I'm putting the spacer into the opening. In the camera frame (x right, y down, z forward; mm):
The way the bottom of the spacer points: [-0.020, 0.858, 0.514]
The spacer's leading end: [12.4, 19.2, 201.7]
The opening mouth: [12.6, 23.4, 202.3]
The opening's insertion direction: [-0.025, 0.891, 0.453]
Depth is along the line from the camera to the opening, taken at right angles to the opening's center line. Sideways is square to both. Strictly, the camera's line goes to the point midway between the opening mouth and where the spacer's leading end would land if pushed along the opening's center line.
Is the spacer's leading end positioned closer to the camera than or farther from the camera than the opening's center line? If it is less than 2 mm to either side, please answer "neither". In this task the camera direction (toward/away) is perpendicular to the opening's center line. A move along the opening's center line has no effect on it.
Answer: neither
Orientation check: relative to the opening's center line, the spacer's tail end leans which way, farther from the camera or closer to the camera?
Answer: closer
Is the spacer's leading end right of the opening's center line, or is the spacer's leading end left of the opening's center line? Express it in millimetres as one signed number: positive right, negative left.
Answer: -0.4
